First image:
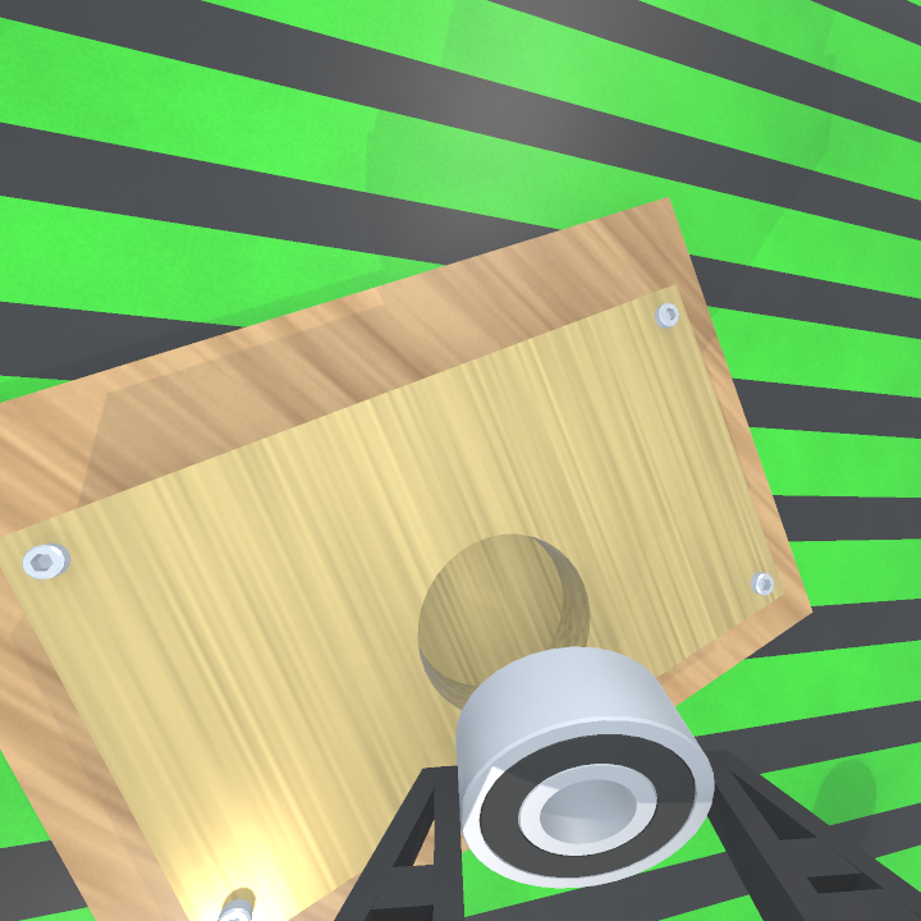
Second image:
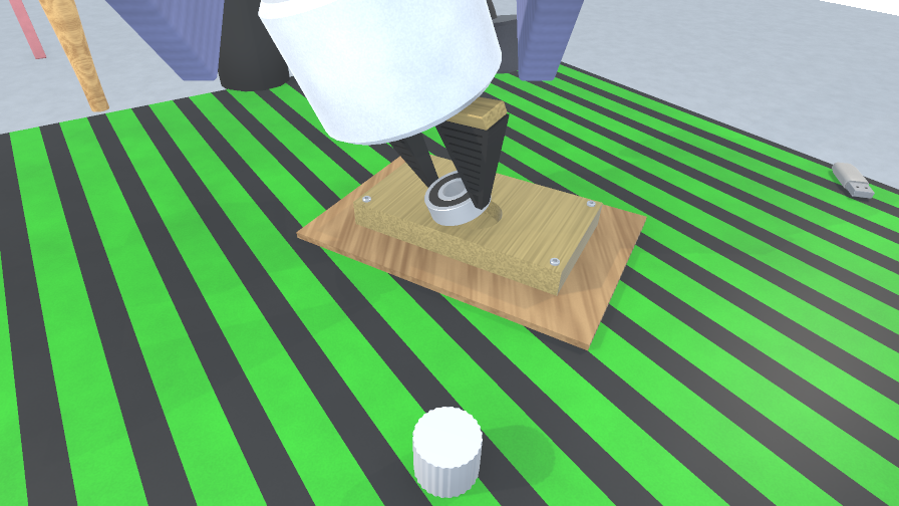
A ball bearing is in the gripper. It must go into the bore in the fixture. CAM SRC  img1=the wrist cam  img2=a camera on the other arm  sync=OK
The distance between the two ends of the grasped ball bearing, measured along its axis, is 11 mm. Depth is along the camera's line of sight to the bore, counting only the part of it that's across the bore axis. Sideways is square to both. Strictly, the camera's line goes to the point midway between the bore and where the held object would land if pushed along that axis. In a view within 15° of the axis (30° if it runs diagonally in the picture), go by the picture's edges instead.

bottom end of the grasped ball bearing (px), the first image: [562, 731]
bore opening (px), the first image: [508, 625]
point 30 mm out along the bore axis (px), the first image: [610, 739]
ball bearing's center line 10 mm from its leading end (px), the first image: [586, 807]
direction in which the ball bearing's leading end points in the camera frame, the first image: [-0.05, -0.32, 0.95]
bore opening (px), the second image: [472, 212]
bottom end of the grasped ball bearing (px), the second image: [460, 204]
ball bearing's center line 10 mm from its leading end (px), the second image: [454, 189]
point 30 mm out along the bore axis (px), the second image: [474, 164]
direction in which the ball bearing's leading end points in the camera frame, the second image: [0.34, 0.70, 0.63]
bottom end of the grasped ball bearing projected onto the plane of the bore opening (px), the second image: [460, 222]
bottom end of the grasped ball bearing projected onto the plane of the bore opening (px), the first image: [530, 688]
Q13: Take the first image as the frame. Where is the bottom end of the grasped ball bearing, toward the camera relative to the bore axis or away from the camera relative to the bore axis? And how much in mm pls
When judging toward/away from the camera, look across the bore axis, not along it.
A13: away, 12.2 mm
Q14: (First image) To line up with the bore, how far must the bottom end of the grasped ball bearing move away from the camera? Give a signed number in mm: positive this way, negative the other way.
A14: -12.2
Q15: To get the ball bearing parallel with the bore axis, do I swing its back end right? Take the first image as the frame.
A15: yes
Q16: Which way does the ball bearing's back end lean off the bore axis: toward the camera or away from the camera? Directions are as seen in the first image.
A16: away
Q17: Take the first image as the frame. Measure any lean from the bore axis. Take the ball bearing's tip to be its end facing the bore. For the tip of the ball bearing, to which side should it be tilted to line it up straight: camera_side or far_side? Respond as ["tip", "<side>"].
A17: ["tip", "far_side"]
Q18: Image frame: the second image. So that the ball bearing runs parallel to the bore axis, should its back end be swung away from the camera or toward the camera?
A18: away
